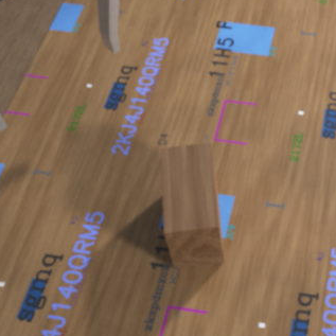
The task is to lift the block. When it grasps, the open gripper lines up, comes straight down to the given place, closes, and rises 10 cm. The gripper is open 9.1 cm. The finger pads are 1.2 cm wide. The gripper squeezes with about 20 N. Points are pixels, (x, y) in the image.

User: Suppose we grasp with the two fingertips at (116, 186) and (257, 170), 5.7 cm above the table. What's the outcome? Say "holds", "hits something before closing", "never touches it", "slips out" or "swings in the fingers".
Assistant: never touches it
